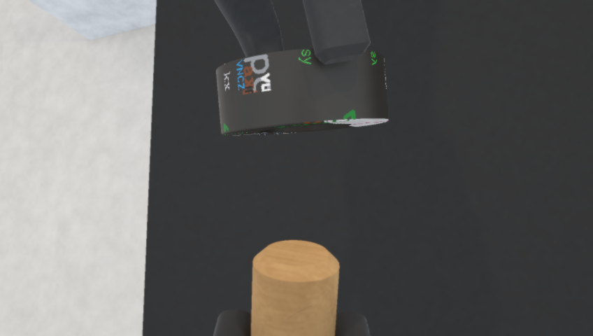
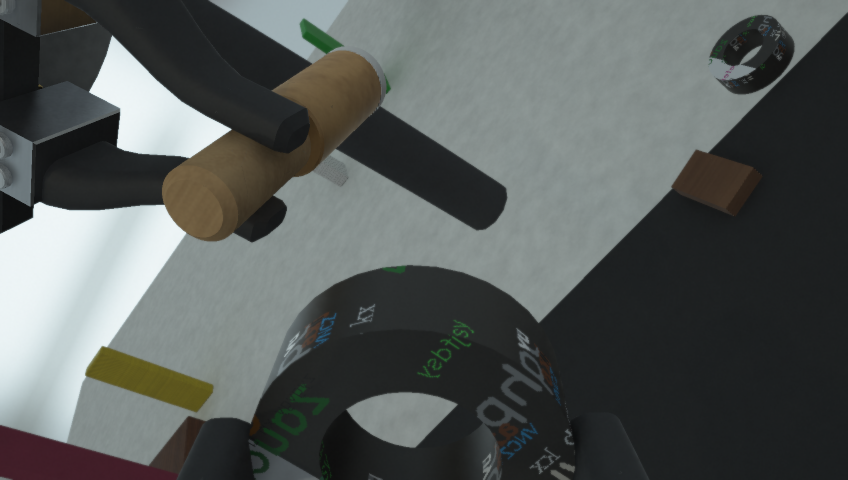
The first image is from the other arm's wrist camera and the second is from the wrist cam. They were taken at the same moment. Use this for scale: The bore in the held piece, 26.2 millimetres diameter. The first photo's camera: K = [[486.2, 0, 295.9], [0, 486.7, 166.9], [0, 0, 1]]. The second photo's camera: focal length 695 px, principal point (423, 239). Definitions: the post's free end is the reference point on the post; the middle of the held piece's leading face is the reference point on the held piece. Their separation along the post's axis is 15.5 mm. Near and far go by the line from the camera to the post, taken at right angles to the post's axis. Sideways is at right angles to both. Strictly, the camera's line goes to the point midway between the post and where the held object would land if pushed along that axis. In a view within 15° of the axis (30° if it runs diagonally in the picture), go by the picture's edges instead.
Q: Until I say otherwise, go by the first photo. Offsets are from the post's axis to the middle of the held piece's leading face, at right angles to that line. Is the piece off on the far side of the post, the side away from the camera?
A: Yes
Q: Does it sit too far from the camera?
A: Yes.
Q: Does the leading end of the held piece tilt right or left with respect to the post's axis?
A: Right
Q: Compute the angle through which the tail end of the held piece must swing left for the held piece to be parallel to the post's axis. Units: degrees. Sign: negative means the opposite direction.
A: -7
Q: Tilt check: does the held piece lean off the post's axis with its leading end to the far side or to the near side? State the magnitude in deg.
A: 11° to the near side
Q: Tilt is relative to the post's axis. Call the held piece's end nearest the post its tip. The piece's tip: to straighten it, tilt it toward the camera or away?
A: Away, by 11°.
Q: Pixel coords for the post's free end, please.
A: (296, 252)
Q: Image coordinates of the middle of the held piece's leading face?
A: (304, 128)
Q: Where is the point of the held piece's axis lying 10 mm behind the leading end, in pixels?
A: (301, 92)
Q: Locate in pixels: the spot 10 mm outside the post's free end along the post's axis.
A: (299, 200)
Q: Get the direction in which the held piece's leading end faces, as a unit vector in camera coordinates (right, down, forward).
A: [0.08, 1.00, 0.03]
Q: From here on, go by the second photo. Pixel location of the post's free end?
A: (193, 209)
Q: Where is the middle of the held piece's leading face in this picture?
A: (417, 387)
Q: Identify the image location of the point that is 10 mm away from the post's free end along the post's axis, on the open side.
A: (162, 234)
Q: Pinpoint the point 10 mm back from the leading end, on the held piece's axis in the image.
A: (413, 430)
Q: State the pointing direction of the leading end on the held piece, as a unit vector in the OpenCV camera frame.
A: [0.05, -0.45, 0.89]
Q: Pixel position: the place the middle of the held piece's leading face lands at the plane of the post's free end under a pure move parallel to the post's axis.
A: (441, 332)
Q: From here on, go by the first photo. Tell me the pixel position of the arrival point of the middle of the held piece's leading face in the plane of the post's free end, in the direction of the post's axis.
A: (302, 182)
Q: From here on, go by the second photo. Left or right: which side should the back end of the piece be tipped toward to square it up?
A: Left
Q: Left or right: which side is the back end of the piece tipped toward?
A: Right
